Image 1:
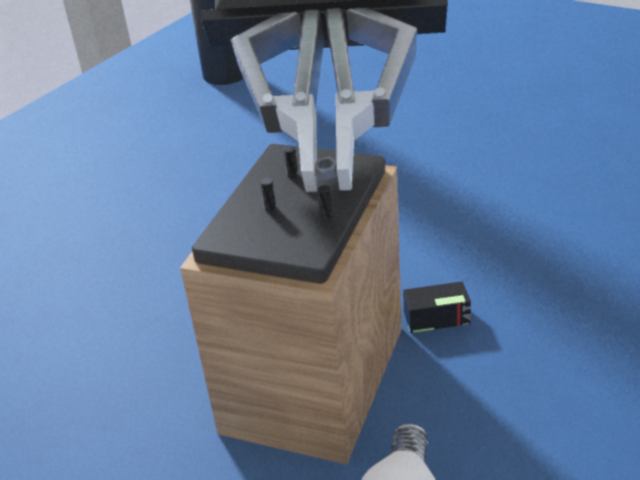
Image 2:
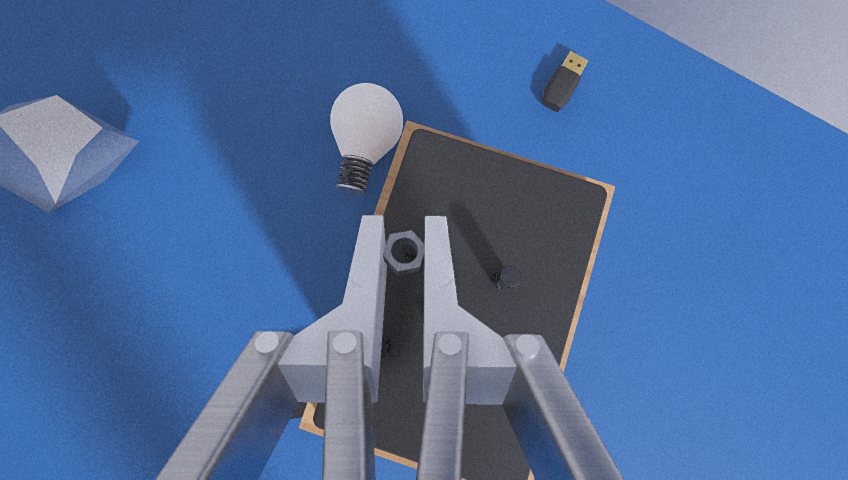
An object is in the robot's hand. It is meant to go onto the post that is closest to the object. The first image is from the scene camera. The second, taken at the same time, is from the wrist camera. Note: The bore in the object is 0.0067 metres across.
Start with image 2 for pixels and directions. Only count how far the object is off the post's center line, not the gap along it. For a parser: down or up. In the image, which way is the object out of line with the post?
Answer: down

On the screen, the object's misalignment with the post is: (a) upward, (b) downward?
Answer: (b) downward

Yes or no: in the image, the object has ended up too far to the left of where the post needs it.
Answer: Yes

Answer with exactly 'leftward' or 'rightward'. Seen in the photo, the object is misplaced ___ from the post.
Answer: leftward

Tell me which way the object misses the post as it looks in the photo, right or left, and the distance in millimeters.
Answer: Left, 2 millimeters

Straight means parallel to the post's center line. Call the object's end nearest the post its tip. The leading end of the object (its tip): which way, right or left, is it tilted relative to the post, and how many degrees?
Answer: Left, 4°

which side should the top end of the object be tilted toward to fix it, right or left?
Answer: left

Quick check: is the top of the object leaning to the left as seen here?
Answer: No.

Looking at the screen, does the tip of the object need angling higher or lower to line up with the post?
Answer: Higher
